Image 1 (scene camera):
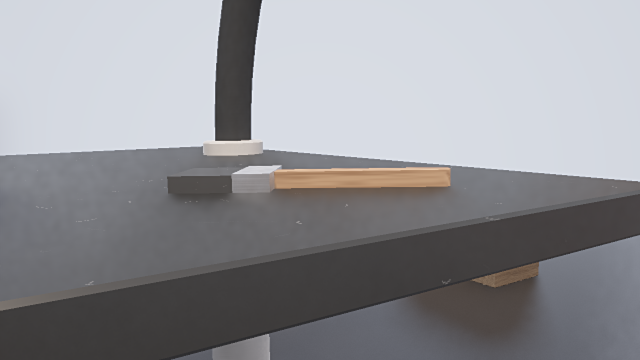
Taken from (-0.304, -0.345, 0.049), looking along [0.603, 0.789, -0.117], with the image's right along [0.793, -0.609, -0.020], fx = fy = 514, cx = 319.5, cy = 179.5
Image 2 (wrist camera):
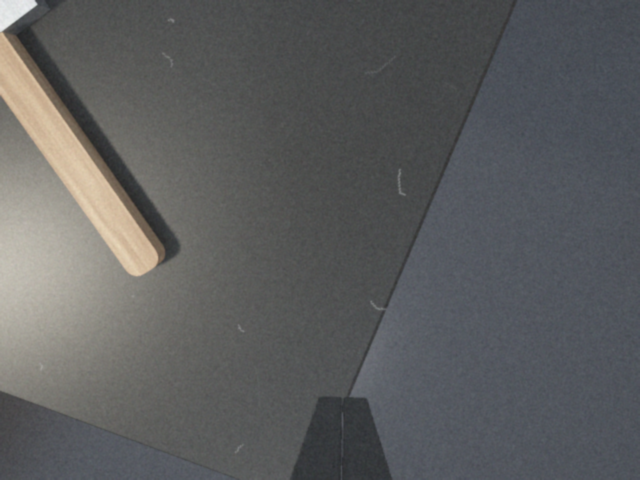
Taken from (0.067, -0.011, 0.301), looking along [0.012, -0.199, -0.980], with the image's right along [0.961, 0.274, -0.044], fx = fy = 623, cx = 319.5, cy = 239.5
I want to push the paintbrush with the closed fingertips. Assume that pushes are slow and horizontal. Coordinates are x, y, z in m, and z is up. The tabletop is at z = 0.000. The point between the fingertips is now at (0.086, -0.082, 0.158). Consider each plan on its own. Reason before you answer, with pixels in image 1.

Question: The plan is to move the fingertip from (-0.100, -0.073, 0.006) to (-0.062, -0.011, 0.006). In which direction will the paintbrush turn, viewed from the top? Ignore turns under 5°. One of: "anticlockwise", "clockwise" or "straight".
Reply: Center of mass: (277, 178)
Path: (315, 184) to (306, 173)
Looking along the push, its line passes 0.024 m right of the center of mass.
Pushing on the right turns it counterclockwise.
Answer: anticlockwise

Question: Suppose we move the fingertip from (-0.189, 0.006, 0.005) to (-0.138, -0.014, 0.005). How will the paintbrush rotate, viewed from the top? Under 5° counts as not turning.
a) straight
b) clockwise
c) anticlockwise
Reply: Center of mass: (277, 178)
Path: (141, 188) to (223, 183)
Looking along the push, its line passes 0.002 m right of the center of mass.
That leaves almost no lever to turn it.
Answer: a
